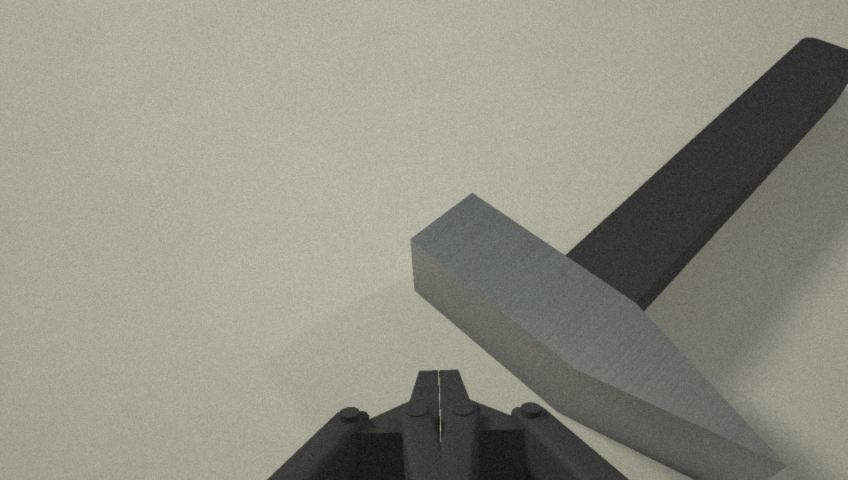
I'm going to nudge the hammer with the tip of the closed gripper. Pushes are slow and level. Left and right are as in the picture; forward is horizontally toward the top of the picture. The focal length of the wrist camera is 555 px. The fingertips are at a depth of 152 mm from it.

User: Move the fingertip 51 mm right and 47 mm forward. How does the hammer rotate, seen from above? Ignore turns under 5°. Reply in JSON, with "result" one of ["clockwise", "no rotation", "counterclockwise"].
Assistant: {"result": "no rotation"}

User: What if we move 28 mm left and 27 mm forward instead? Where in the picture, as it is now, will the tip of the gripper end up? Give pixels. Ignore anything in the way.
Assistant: [346, 325]

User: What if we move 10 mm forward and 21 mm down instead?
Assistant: [440, 407]

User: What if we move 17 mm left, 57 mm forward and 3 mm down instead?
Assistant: [387, 253]
